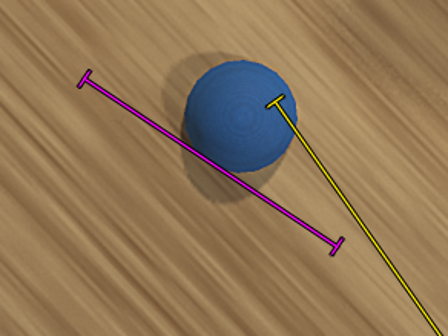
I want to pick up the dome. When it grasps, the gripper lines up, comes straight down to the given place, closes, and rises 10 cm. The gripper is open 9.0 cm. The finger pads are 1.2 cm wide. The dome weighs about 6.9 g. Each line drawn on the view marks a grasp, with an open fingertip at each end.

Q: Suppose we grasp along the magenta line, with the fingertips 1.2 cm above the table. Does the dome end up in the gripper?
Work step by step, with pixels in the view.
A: Open fingertips: [84, 78] and [336, 246]
Way in: clear.
The fingers overlap it by 0.2 cm from their tips.
They only catch its edge, so the first finger pushes it aside.
Answer: No
